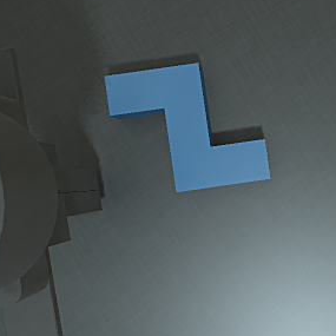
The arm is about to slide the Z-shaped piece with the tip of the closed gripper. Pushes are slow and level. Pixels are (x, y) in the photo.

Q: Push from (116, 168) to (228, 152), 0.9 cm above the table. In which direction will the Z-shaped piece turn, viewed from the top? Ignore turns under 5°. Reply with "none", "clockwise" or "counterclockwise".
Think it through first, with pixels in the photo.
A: In the photo, it goes mostly right.
The center of mass is at (190, 129).
The push's line passes below the center of mass.
Pushing right, below the center of mass, turns it counterclockwise.
Answer: counterclockwise
